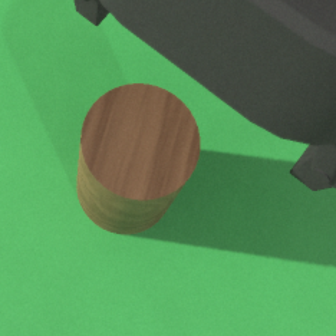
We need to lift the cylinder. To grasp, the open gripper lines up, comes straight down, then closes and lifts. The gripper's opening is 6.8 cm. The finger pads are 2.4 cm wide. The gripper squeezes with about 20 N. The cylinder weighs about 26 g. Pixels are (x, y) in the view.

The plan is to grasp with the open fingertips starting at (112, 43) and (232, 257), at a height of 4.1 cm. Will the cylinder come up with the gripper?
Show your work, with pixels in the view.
Way in: clear.
The fingers overlap it by 1.6 cm from their tips.
Width at the pads: 3.0 cm
Once gripped, the pads press on it head-on.
Weight: about 26 g
Center of mass: (131, 165), 0.8 cm horizontally from the middle of where it's gripped
The pads can hold that.
Answer: Yes.
